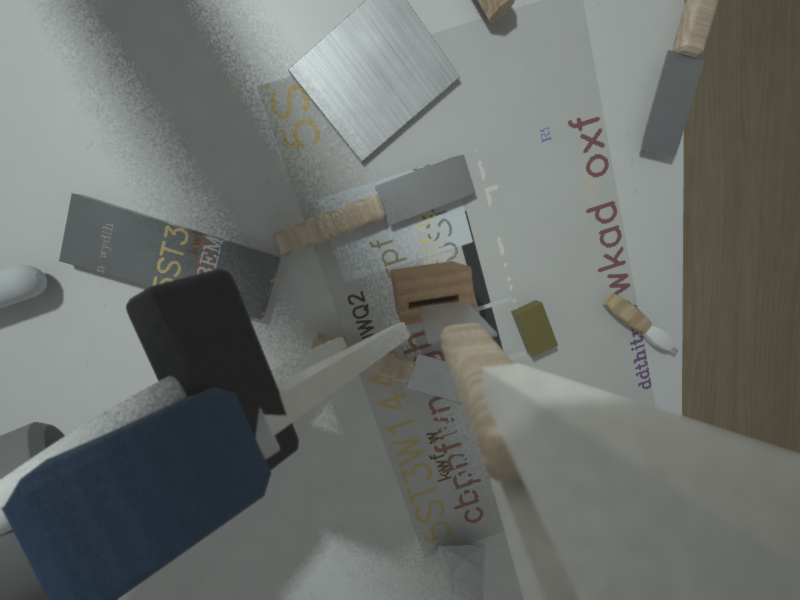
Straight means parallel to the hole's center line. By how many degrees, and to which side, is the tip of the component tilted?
4° to the right
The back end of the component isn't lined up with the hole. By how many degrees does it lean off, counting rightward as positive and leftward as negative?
-4°
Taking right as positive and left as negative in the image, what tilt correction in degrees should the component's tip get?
-4°
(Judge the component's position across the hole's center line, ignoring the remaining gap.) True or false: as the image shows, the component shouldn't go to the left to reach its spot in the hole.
False
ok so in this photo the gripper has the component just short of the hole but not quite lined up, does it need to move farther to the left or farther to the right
farther to the left
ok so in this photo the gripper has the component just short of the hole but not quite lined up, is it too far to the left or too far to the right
too far to the right
